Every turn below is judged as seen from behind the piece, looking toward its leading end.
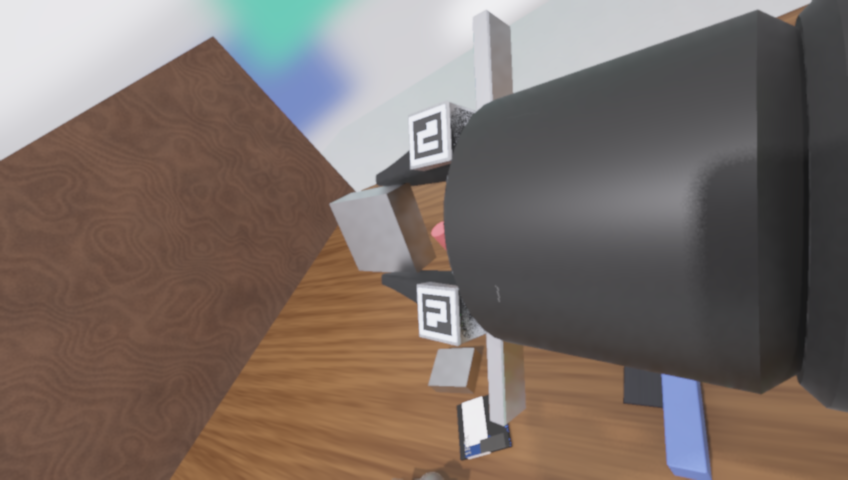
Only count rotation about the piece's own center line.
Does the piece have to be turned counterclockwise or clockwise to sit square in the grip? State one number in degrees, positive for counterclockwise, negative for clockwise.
-24
